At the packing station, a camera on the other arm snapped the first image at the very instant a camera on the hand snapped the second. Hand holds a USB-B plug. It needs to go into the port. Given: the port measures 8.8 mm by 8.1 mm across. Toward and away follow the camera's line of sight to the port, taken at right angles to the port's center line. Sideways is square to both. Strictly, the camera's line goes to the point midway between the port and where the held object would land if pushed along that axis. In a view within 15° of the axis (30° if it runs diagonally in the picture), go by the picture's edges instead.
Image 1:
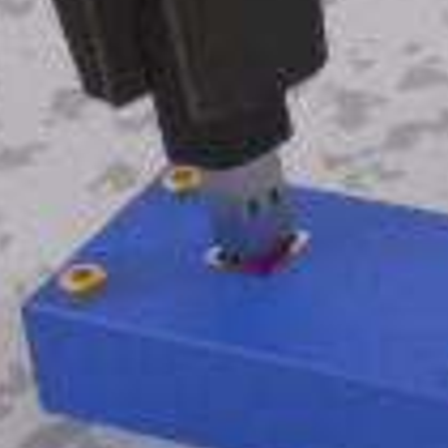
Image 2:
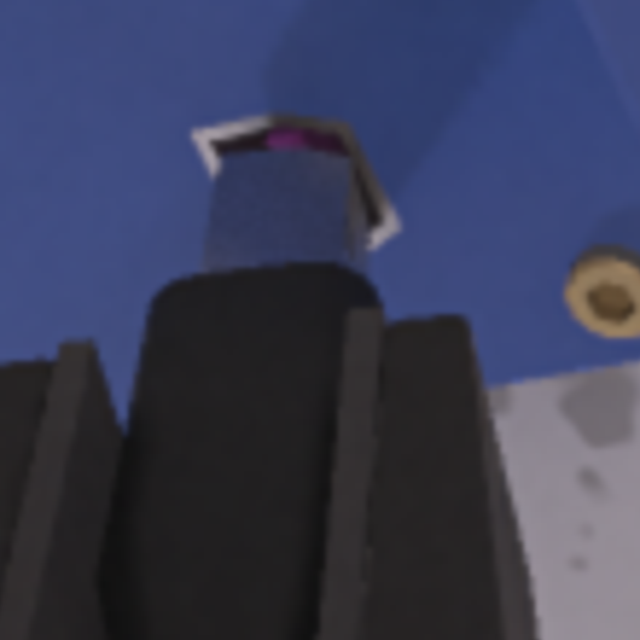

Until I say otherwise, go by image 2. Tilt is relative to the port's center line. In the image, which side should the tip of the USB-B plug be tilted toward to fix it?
Right
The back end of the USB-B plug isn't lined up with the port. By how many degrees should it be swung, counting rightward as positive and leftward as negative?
-12°
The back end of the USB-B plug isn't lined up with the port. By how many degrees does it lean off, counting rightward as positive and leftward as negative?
+12°
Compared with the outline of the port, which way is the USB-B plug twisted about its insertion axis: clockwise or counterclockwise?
It's twisted clockwise.
